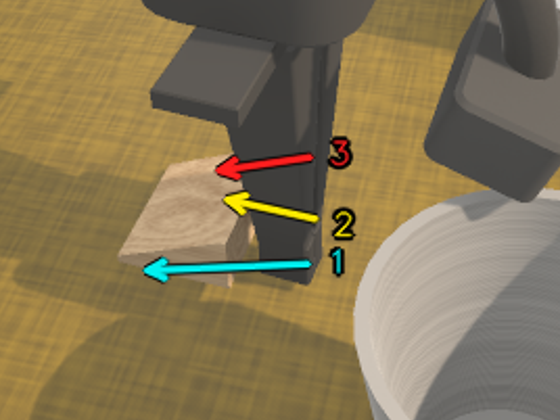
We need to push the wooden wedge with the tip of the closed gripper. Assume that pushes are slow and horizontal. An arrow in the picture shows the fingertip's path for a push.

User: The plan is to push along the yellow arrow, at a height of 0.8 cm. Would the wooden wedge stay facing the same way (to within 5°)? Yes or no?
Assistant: No
